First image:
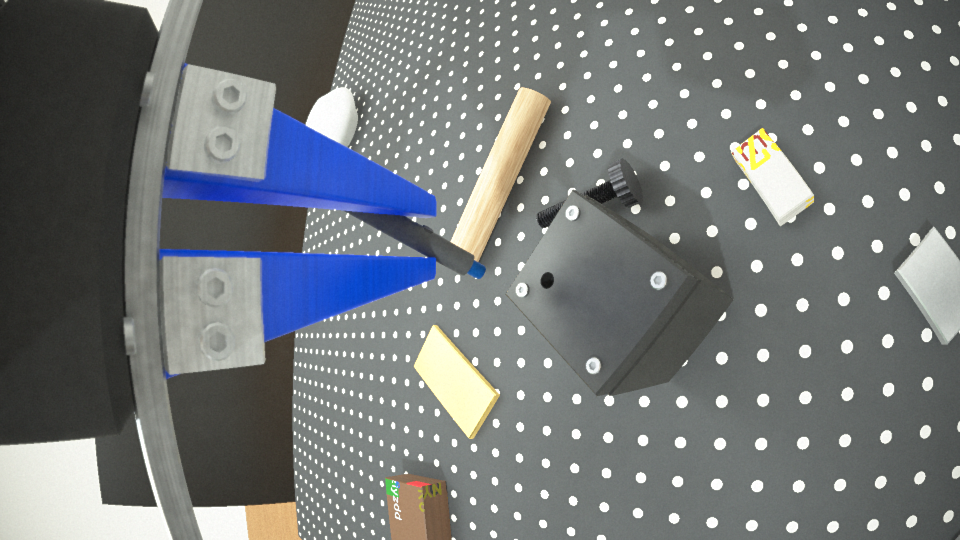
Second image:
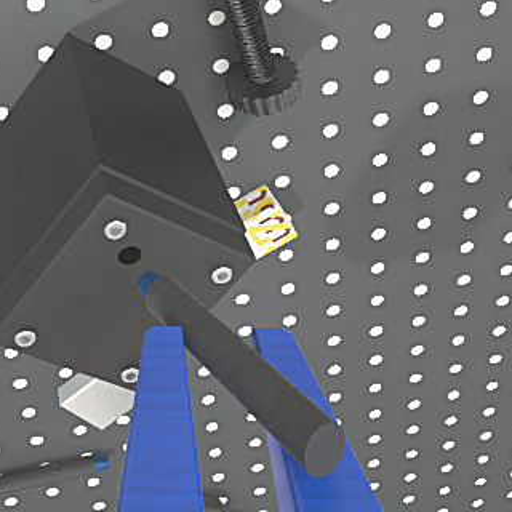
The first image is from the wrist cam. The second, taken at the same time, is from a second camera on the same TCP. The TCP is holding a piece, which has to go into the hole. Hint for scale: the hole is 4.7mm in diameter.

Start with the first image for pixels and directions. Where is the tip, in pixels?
[481, 273]
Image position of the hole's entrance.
[547, 280]
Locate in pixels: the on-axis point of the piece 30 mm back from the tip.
[383, 218]
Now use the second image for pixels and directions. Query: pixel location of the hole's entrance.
[129, 255]
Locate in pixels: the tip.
[147, 280]
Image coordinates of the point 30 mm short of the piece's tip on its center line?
[268, 395]
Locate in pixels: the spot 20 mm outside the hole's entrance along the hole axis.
[154, 351]
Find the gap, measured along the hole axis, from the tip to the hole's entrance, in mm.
15.0 mm
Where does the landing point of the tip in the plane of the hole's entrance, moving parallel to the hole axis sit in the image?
[128, 213]
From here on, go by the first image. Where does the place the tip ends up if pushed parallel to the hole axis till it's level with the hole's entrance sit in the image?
[517, 280]
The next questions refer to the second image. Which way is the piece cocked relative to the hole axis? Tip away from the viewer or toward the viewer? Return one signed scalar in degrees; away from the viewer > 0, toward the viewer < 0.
15
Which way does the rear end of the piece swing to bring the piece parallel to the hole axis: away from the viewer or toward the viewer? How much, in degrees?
away, 15°
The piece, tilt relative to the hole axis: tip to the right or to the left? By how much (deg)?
left, 22°
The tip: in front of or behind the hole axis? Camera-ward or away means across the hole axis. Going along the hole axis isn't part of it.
in front
